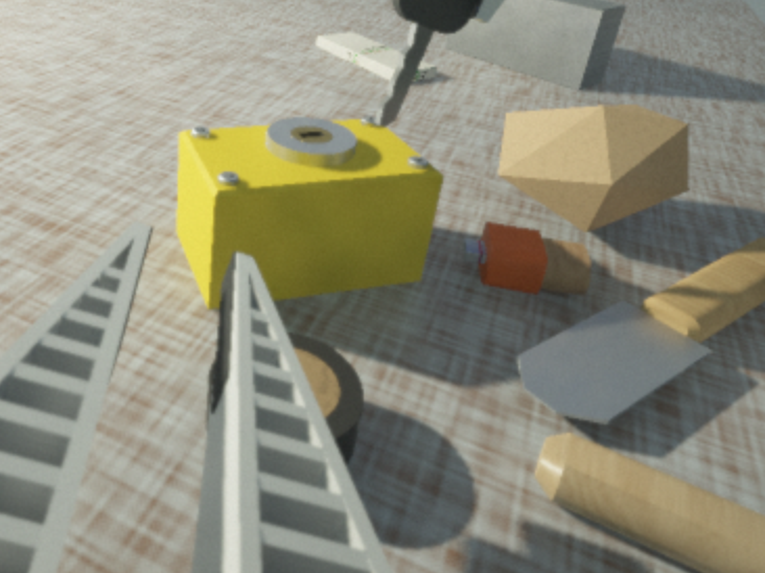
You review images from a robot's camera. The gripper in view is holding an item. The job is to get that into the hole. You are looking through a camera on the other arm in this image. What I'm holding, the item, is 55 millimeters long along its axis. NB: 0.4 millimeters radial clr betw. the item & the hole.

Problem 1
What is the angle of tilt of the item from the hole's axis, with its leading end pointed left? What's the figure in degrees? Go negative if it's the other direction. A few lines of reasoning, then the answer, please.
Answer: Leading end at (379, 125)
30 mm back along its center line: (422, 26)
If it were straight, that would be at (397, 23)
The difference has a component of 27.6 px right
At about 3.74 px/mm, that's 27.6 / 3.74 = 7.4 mm
Its top leans asin(7.4 / 30) = 14° that way, so its leading end points left
So: +14
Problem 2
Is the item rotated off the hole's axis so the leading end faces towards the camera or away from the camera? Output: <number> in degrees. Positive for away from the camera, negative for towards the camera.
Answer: -15
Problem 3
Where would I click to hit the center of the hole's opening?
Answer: (311, 134)
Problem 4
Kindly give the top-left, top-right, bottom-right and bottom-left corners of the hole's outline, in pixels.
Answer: (297, 133), (320, 131), (325, 136), (302, 137)
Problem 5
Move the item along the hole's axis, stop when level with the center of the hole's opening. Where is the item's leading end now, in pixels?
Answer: (377, 139)
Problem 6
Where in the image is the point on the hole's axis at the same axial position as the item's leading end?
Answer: (313, 120)
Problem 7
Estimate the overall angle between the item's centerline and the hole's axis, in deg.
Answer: 20°
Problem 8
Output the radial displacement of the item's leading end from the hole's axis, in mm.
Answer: 19.3 mm
